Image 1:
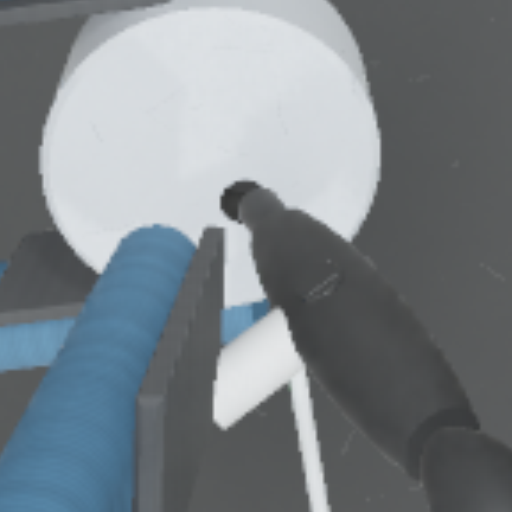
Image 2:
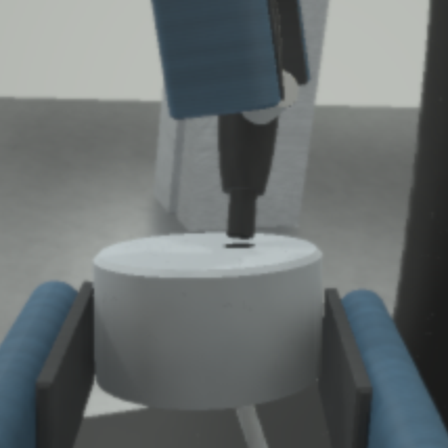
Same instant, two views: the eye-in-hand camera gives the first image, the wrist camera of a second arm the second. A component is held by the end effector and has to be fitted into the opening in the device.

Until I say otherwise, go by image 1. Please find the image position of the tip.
[257, 206]
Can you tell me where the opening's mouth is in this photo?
[244, 201]
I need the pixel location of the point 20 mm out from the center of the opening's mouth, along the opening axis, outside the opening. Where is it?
[245, 321]
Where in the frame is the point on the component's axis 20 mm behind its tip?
[344, 318]
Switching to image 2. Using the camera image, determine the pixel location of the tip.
[240, 237]
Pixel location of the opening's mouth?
[239, 245]
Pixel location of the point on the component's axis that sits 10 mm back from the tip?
[245, 167]
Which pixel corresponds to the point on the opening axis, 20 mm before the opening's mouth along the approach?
[237, 99]
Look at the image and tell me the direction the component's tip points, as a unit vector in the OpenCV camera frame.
[-0.05, 0.95, -0.30]
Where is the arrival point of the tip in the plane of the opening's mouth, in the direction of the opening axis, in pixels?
[240, 244]
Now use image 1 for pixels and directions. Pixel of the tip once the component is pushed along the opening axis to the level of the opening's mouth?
[257, 201]
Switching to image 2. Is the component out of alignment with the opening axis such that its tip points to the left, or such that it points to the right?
Left
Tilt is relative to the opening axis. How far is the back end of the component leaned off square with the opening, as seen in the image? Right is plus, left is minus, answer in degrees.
4.4°
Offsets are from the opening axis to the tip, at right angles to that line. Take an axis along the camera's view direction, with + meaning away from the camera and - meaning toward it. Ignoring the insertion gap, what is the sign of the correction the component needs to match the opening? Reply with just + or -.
-
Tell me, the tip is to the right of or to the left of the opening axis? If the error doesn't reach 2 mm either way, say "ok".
ok
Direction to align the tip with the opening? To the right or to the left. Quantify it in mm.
0 mm
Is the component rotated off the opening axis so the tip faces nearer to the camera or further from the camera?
Nearer
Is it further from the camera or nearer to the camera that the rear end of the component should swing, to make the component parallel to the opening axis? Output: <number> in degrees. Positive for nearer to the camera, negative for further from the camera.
18.7
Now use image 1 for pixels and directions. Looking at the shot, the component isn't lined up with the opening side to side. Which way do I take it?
Left
